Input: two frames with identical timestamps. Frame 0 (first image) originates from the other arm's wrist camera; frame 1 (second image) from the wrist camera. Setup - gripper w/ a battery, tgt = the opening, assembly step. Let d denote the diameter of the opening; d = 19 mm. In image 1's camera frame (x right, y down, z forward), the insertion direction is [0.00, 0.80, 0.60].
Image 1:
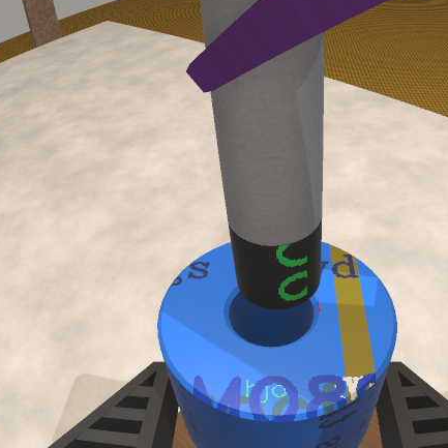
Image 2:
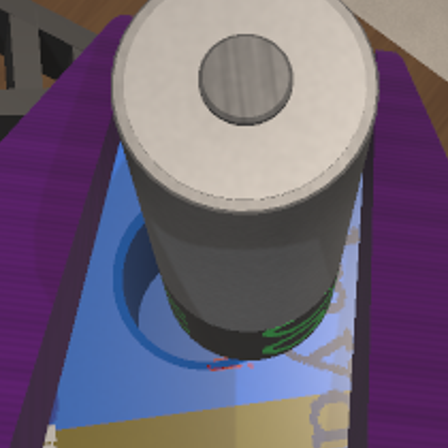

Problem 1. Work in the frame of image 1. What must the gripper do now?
Tilt the battery's rear end 3° to the right, pivoting on its tip. Shift the battery 2 mm to the left and 4 mm toward the viewer. Then slide it straight in.
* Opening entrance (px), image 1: (271, 309)
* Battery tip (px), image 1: (278, 278)
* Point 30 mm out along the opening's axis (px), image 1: (270, 200)
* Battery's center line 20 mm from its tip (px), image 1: (274, 207)
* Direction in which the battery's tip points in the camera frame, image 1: [0.04, 0.78, 0.62]
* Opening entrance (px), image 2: (208, 275)
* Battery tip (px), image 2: (250, 277)
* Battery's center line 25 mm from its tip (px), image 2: (249, 222)
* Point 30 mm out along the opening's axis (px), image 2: (207, 222)
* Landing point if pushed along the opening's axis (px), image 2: (249, 284)
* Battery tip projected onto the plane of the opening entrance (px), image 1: (278, 294)
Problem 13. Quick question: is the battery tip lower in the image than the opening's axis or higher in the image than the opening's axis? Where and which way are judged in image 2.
Lower
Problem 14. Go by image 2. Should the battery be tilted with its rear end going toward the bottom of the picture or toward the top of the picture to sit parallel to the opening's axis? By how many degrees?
Down, 2°
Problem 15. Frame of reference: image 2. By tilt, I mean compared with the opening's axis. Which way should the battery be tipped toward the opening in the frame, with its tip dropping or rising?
rising
